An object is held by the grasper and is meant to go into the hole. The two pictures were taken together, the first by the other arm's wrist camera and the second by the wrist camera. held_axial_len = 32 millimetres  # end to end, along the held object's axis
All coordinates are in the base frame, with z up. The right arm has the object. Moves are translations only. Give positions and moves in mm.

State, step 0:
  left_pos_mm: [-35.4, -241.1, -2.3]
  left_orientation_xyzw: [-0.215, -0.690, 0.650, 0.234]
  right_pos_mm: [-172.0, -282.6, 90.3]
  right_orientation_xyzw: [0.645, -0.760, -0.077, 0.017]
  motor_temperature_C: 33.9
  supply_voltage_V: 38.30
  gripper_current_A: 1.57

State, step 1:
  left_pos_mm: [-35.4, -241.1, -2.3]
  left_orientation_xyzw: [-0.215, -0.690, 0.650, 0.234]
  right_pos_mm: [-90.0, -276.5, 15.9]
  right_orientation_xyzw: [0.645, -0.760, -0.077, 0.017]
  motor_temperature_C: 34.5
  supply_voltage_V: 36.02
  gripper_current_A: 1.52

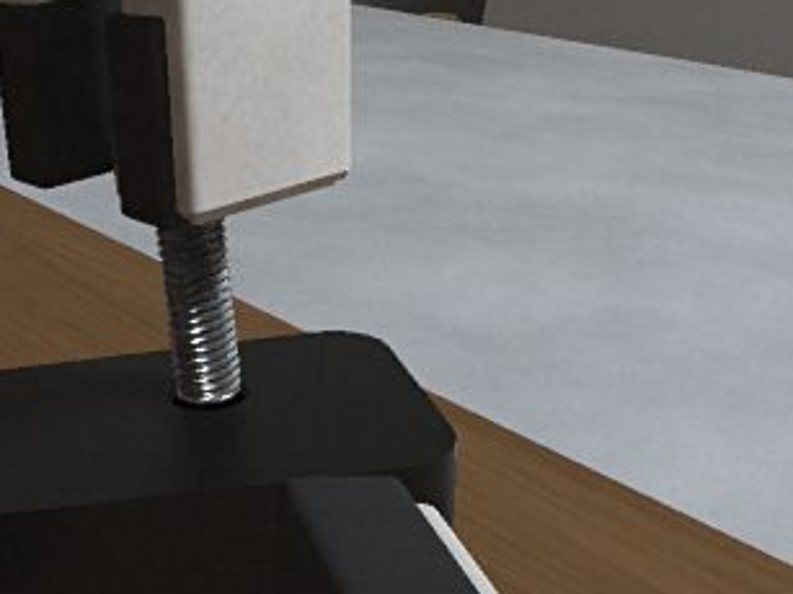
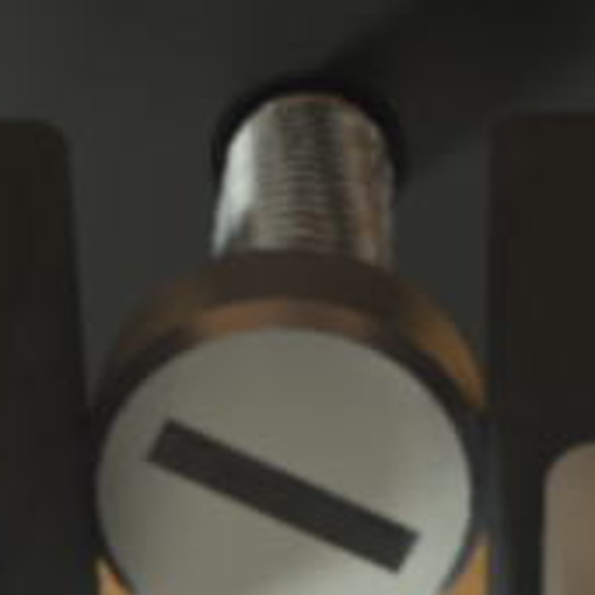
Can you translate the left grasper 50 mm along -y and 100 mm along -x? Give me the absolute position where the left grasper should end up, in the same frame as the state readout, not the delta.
[-135.4, -291.1, -2.3]
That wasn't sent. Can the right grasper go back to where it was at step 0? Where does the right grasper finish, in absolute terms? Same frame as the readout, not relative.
[-172.0, -282.6, 90.3]
